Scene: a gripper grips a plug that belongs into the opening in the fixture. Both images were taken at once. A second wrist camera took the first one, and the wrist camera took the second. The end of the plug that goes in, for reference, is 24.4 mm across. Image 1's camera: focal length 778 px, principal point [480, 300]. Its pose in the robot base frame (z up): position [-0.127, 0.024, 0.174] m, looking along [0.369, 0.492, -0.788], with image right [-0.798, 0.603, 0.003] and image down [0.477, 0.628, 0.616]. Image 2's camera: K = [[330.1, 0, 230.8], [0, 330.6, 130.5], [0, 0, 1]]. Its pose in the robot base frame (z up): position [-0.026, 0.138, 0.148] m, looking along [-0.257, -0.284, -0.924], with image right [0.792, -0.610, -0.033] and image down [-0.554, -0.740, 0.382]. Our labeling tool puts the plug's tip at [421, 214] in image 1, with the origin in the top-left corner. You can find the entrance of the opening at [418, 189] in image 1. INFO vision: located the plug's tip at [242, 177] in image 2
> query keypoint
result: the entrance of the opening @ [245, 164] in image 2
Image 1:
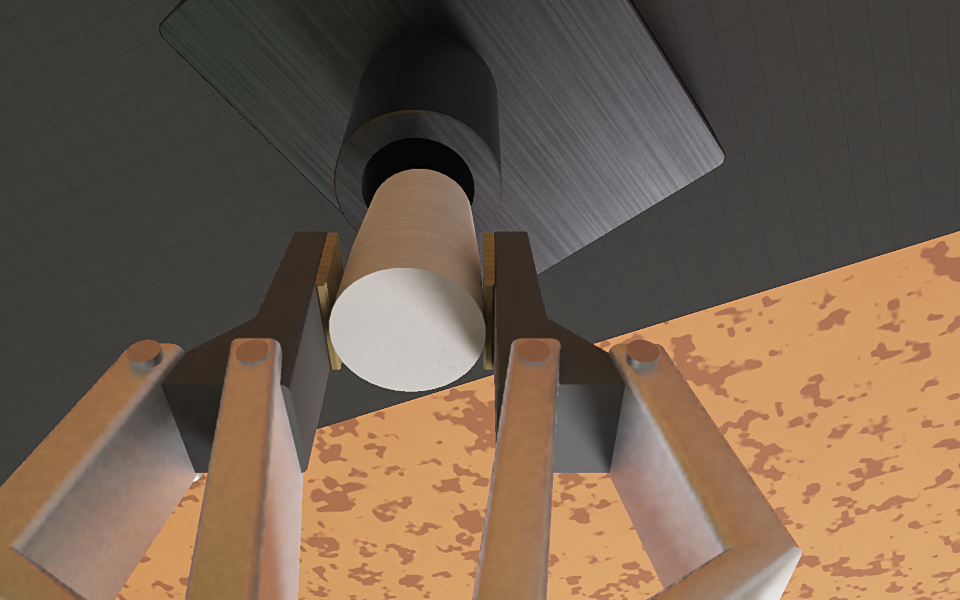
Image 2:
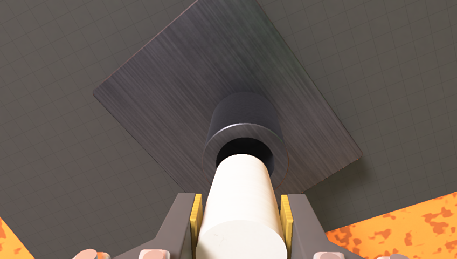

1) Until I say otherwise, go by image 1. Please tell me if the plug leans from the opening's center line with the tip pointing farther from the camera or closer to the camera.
Farther
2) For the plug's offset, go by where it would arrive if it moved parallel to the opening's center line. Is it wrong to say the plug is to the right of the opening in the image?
No
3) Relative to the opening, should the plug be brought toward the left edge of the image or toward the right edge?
It should be brought toward the left edge.
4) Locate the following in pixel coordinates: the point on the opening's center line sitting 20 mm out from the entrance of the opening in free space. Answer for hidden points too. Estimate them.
[412, 240]
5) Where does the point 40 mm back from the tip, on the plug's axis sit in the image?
[407, 332]
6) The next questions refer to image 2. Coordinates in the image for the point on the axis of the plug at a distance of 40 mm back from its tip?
[241, 255]
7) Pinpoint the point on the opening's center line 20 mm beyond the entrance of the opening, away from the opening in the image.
[245, 190]
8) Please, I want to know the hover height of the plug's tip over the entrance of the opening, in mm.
11 mm
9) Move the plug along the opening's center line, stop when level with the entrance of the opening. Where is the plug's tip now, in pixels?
[242, 164]
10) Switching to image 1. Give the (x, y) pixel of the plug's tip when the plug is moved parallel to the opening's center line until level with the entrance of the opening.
[424, 188]
